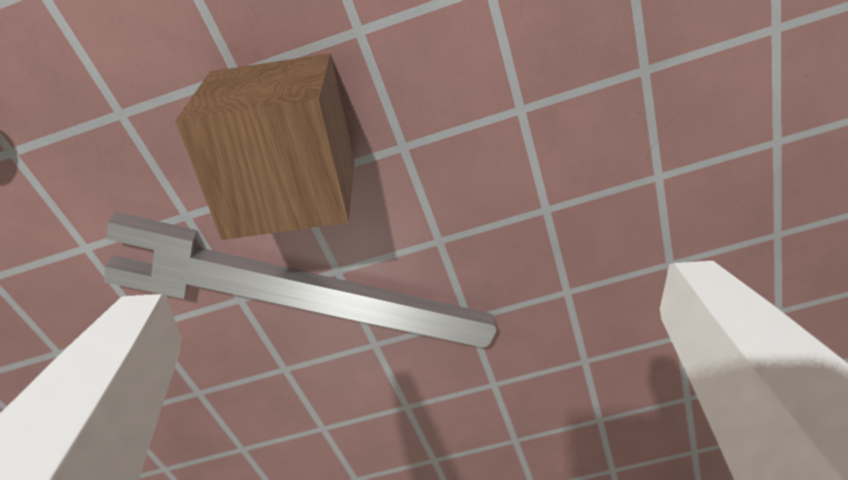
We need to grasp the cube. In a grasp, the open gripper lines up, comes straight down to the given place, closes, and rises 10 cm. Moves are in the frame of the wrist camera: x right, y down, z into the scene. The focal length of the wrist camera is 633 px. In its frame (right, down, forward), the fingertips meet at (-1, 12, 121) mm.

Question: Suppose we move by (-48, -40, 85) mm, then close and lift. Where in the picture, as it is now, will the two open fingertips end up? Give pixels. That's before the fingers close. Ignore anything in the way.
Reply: (127, 162) and (417, 146)

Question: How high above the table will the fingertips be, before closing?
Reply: 33 mm

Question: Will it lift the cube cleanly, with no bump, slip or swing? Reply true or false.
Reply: true

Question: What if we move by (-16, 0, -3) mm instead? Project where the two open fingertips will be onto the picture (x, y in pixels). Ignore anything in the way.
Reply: (84, 318) and (586, 288)

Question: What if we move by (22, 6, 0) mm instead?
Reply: (290, 350) and (780, 320)

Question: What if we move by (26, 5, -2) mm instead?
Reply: (306, 346) and (802, 316)
